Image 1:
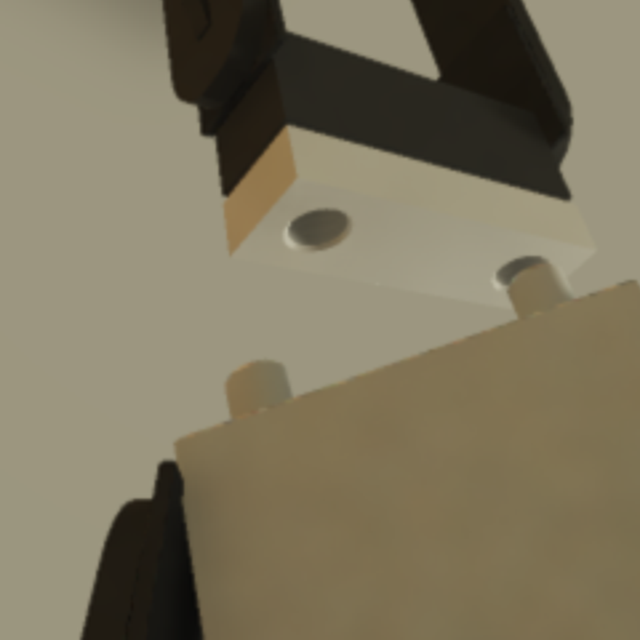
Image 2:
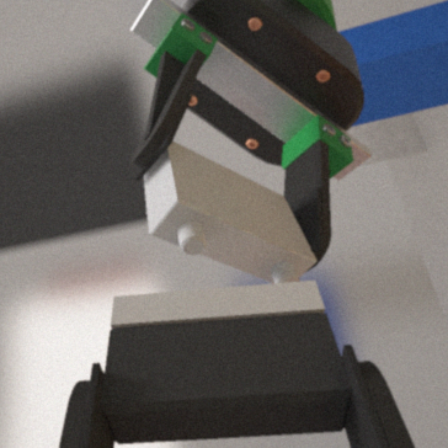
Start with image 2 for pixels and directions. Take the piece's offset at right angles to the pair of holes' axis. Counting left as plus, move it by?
8.0 mm
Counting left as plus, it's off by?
-8.0 mm
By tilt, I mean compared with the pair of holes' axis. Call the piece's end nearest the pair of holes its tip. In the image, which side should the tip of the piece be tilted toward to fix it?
Left
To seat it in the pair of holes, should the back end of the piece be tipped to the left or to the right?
right
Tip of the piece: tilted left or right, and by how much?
Right by 6°
